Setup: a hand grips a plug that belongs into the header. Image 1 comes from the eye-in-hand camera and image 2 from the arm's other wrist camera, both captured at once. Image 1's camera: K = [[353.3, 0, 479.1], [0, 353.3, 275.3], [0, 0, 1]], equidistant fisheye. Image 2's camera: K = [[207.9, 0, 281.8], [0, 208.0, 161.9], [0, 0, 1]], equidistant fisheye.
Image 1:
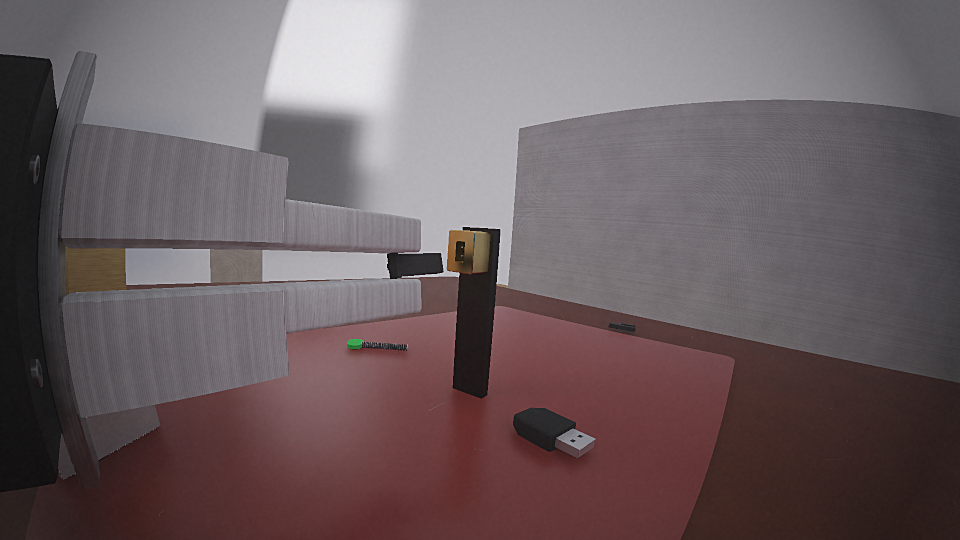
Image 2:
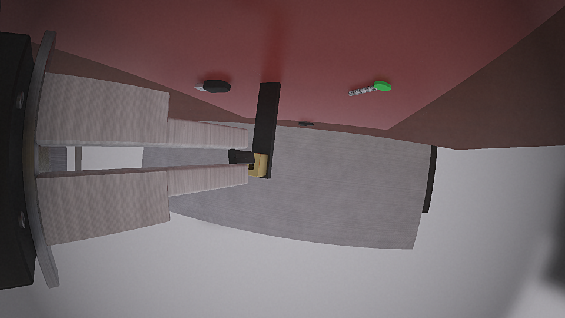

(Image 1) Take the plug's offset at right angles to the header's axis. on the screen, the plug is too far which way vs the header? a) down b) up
a
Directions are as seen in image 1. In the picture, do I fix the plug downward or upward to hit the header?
Fix it upward in the picture.
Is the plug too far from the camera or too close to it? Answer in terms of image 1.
Too far from the camera, by 5.9 mm.
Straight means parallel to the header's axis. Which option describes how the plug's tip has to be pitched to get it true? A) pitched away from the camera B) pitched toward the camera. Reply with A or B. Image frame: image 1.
A
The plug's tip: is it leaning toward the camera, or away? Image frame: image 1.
toward
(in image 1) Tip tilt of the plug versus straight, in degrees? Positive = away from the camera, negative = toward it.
-1.8°
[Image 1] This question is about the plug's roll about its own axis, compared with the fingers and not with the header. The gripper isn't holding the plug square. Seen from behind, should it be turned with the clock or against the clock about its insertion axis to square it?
It should be turned with the clock.
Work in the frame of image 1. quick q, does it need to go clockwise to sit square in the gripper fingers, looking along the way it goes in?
yes
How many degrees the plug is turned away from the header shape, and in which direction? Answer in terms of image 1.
15.2° counterclockwise
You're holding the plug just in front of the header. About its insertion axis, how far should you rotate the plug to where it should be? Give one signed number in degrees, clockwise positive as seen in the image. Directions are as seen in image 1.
+15.2°
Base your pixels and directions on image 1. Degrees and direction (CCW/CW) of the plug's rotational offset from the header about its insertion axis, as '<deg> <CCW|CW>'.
15.2 CCW
